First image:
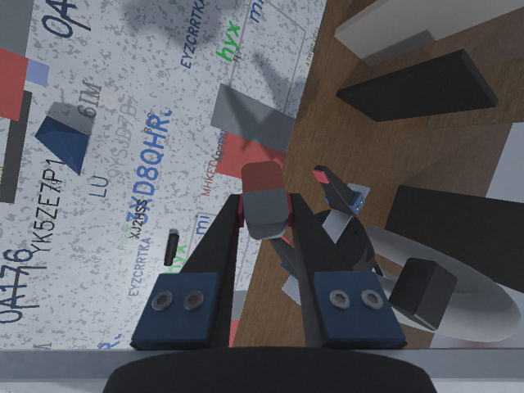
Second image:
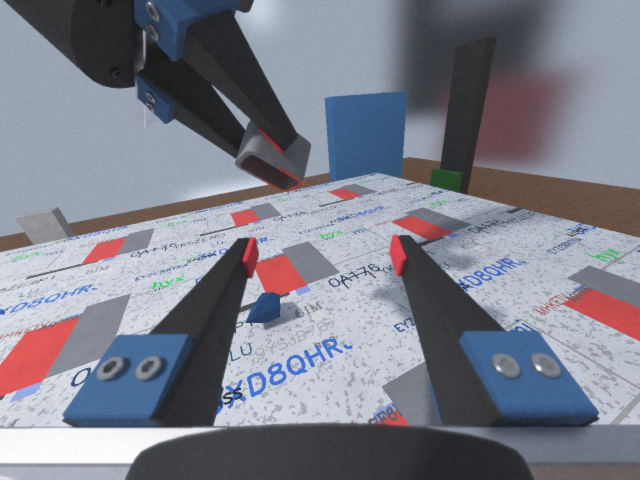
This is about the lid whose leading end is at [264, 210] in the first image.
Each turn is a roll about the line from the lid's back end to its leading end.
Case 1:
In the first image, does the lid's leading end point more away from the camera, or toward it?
away
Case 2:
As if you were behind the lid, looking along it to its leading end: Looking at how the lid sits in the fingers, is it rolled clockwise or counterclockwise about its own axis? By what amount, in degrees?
counterclockwise, 6°
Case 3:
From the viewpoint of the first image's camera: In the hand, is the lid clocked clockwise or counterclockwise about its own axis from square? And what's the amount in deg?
counterclockwise, 6°
